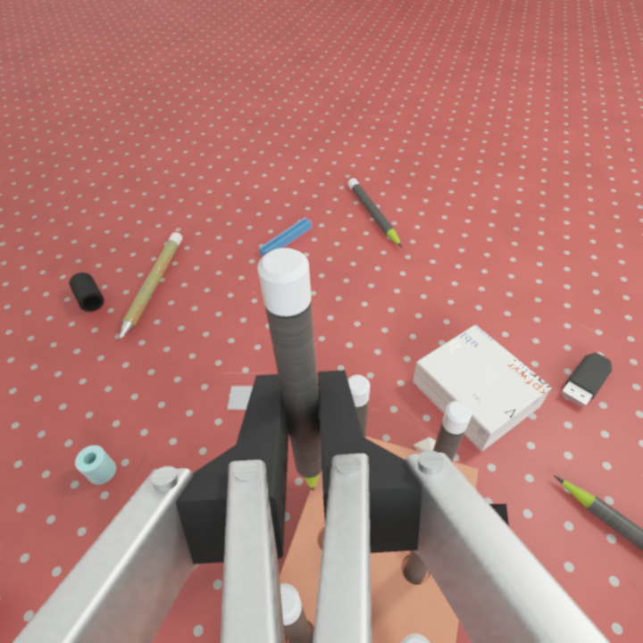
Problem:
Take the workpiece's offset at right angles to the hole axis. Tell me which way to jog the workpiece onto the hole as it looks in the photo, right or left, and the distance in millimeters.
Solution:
Right, 4.7 millimeters

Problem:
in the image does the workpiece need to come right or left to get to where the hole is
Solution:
right

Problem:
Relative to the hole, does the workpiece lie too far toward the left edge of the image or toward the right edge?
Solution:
It lies too far toward the left edge.
